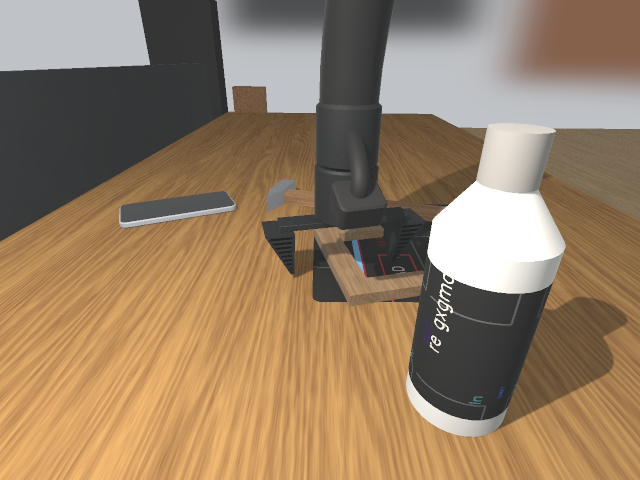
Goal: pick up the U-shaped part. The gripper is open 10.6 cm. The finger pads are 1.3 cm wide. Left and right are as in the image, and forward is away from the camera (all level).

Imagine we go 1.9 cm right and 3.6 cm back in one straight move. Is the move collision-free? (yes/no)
no
